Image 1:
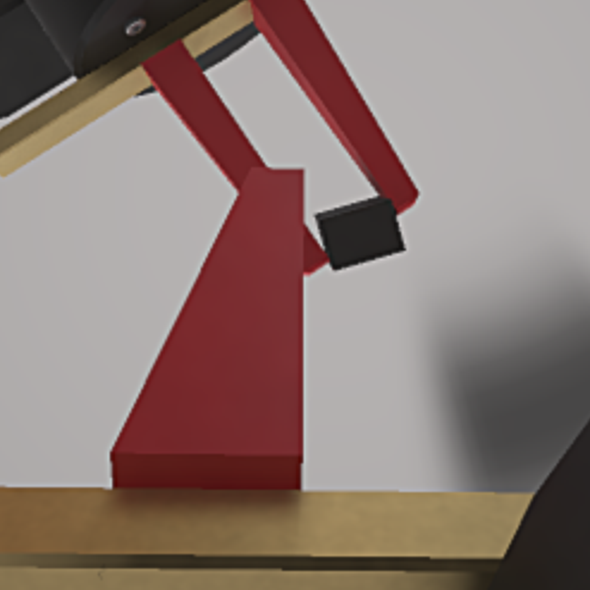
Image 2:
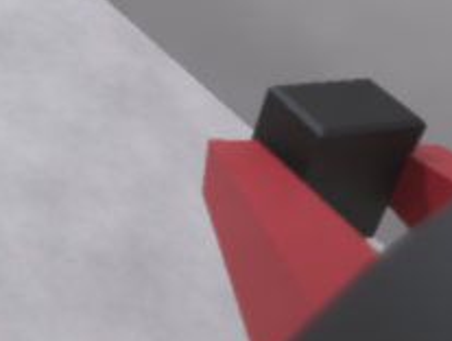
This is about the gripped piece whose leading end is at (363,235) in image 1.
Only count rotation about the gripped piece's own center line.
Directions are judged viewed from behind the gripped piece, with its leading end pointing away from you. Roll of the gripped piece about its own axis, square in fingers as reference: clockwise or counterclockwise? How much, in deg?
Counterclockwise, 18 degrees
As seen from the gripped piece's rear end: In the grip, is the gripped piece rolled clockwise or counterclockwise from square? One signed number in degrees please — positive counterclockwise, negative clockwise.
18
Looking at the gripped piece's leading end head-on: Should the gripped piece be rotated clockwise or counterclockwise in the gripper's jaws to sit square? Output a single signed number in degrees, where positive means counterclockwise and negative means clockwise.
18
